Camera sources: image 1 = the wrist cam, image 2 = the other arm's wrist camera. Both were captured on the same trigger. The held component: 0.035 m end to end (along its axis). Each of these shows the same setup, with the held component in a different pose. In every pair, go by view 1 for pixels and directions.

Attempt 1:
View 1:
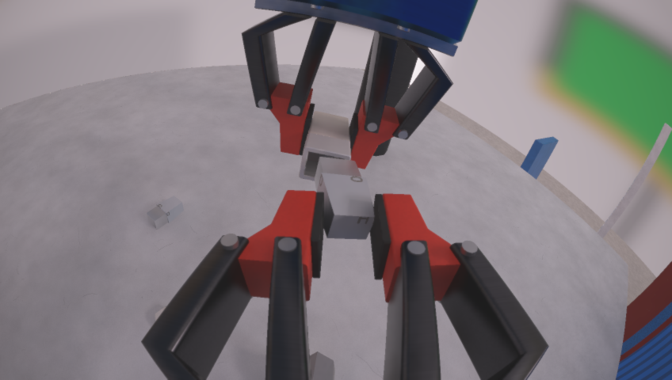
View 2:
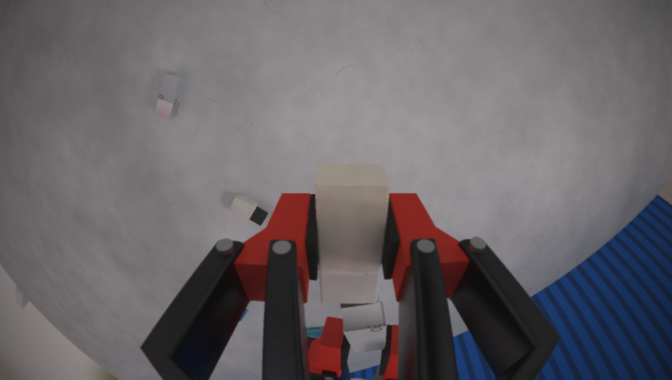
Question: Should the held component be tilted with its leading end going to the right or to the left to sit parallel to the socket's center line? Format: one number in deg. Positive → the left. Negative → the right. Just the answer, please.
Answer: -11

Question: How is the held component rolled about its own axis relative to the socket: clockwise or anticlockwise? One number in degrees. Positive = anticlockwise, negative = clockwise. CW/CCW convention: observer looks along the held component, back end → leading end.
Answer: 0

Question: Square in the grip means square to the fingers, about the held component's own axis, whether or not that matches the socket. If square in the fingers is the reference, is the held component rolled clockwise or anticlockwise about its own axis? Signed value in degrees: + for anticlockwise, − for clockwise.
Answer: -12

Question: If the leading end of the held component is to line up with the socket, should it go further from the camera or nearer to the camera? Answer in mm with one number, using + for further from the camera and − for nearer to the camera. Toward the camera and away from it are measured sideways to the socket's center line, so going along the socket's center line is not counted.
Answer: 0.9
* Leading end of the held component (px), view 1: (334,169)
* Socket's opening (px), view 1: (324,167)
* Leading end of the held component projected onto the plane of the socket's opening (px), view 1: (334,166)

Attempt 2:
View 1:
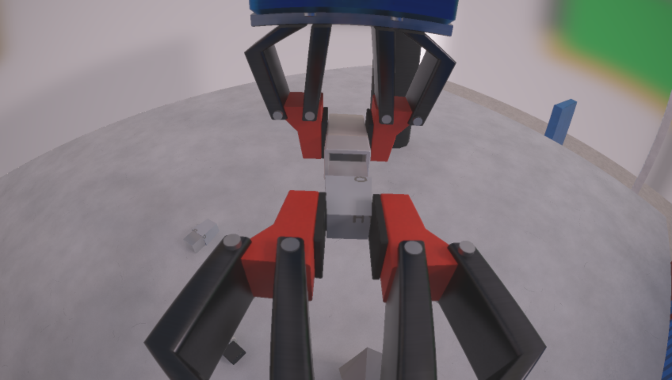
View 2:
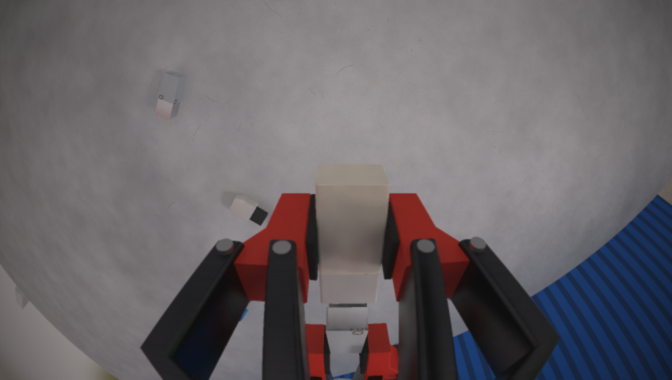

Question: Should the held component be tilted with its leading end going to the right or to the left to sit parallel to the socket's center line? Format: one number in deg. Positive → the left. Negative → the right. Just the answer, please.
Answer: 0

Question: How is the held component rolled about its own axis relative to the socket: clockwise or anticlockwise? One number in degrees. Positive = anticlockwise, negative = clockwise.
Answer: 0

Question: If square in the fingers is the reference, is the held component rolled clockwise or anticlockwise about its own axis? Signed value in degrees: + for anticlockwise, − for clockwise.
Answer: 0

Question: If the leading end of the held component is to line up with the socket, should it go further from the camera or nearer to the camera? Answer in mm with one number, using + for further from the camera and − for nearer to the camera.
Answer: 0.0
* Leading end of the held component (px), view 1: (347,172)
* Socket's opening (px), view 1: (346,166)
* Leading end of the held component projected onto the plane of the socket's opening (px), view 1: (346,166)

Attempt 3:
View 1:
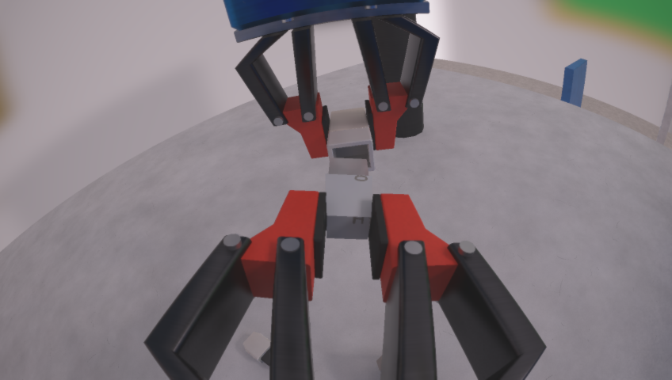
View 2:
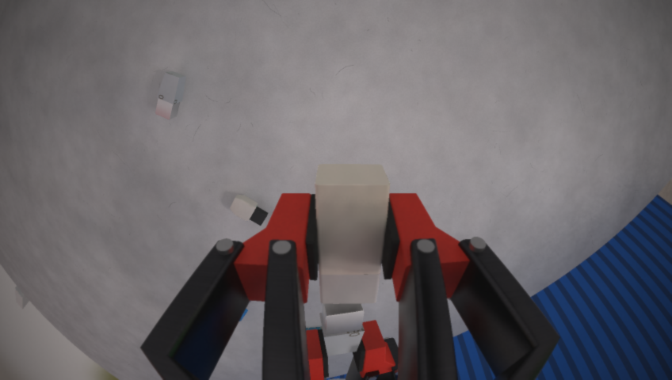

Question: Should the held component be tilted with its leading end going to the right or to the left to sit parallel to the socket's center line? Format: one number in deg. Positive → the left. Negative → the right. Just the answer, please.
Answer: 1

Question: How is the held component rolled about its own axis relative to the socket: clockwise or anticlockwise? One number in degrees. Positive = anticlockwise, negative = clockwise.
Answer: -11

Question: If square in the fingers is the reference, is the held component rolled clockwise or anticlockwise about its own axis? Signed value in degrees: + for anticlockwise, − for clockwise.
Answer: 0

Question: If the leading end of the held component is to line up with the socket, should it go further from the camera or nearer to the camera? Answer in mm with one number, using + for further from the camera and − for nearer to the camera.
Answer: -0.3
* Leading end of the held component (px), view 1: (347,168)
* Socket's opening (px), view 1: (351,158)
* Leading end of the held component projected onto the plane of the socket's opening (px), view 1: (347,159)

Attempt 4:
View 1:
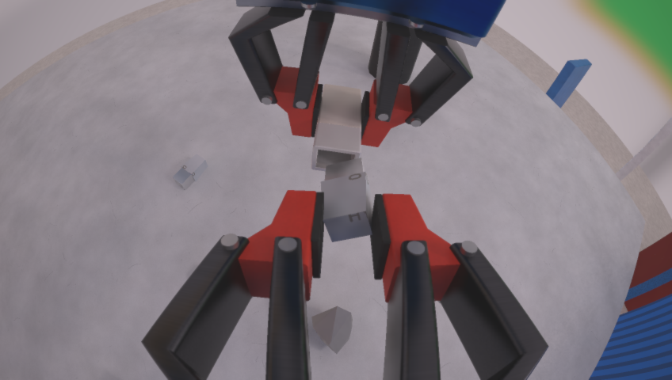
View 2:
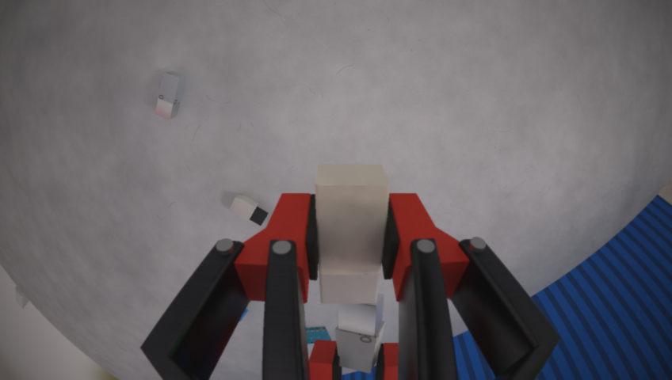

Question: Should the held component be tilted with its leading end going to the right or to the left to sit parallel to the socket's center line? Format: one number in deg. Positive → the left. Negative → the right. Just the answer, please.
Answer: -2

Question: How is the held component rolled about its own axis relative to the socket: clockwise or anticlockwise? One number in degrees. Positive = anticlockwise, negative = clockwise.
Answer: 24

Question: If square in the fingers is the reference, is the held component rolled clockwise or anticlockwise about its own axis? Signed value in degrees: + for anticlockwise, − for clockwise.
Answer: 17

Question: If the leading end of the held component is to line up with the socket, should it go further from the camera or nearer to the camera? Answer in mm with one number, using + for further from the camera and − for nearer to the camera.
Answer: -0.6
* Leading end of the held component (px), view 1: (346,172)
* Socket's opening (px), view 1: (334,161)
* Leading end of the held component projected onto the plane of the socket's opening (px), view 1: (347,163)

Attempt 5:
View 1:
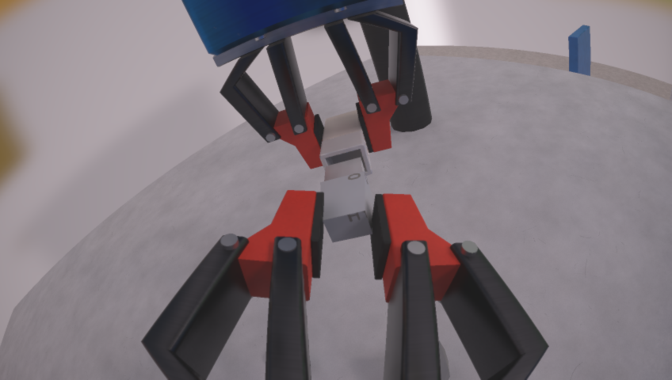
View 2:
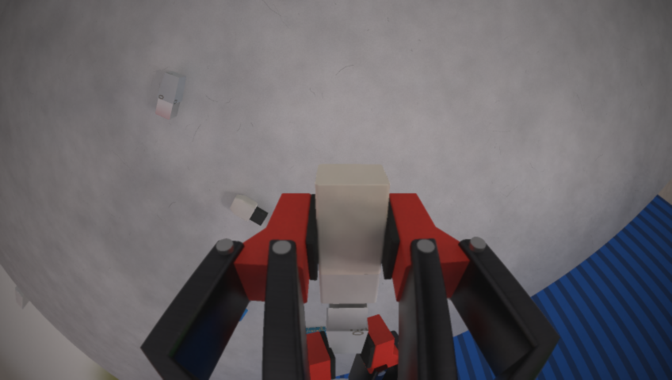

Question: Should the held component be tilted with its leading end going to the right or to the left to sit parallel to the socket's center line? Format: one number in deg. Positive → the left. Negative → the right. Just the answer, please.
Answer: 0

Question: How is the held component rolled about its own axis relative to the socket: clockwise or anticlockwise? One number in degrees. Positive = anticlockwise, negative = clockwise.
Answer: 0

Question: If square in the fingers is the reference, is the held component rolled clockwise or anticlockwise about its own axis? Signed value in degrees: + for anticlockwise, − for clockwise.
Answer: 19

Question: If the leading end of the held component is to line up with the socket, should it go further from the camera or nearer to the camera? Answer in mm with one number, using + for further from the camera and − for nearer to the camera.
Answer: -0.1
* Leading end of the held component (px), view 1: (346,172)
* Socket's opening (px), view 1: (346,165)
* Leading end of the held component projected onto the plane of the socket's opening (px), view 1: (346,165)

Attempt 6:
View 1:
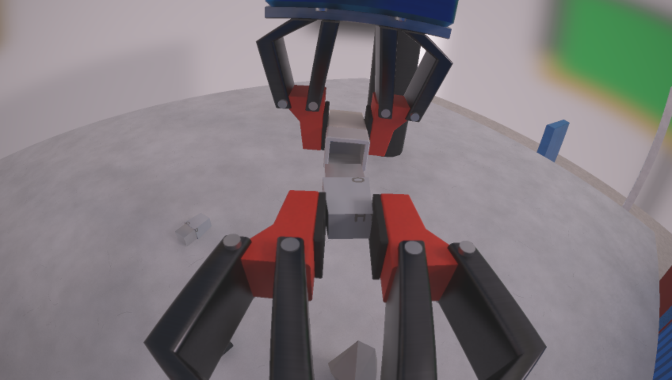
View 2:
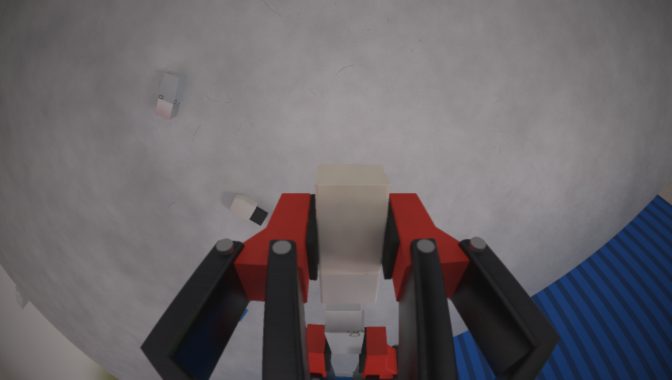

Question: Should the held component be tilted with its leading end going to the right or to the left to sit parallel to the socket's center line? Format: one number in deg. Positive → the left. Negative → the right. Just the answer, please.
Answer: -4

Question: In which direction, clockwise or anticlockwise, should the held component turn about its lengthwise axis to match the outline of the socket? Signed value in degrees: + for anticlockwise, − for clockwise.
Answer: -3

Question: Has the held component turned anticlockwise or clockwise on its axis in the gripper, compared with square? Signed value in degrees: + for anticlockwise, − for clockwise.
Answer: 0

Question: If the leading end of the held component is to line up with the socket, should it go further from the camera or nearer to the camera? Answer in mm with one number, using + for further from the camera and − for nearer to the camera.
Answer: -3.8
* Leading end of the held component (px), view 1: (342,174)
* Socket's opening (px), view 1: (346,154)
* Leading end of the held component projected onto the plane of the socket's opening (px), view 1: (342,162)
